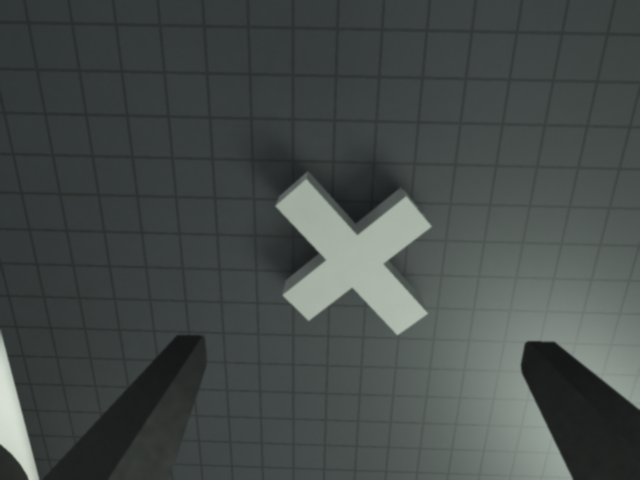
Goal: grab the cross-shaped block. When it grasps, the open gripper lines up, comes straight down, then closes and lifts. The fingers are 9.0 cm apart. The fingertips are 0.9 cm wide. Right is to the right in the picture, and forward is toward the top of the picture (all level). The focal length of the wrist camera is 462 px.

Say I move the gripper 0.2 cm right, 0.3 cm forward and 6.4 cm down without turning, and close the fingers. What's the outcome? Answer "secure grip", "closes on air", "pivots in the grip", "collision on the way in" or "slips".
secure grip

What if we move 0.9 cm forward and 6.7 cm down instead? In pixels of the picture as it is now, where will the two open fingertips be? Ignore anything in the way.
[245, 238] and [462, 241]

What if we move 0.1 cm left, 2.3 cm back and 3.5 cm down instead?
[233, 349] and [475, 353]
